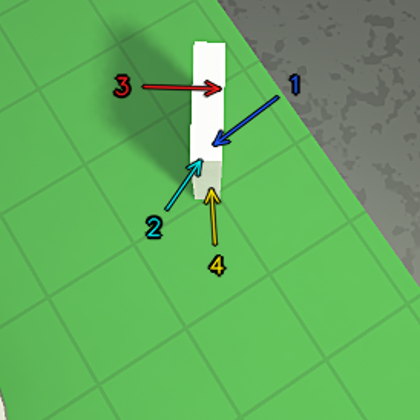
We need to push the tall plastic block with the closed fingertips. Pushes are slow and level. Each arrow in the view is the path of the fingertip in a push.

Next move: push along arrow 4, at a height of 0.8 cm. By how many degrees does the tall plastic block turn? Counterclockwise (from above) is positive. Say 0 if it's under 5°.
0
